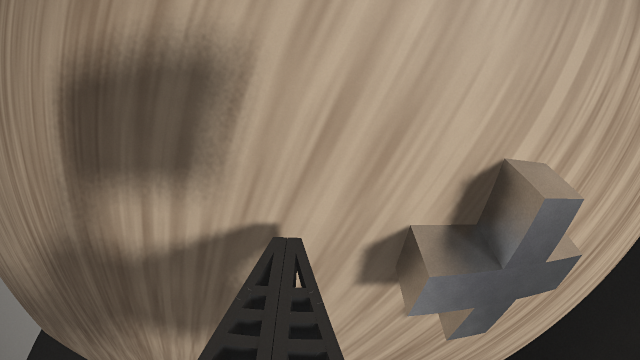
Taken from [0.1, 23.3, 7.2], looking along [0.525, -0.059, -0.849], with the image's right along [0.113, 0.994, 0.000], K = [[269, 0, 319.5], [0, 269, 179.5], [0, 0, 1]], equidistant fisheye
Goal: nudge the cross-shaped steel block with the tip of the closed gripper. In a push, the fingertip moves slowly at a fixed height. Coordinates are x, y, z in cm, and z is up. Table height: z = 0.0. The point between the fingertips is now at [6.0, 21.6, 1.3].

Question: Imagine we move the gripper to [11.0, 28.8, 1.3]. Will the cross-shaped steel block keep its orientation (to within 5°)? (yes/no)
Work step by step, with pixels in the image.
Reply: The push goes from [287, 246] to [462, 300].
In the image, it goes mostly right.
The center of mass is at [498, 264].
The push's line passes below the center of mass.
Pushing right, below the center of mass, turns it counterclockwise.
Answer: no

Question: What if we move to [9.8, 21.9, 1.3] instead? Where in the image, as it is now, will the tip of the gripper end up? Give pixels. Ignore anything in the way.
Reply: [311, 307]

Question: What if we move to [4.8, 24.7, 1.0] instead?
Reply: [385, 198]
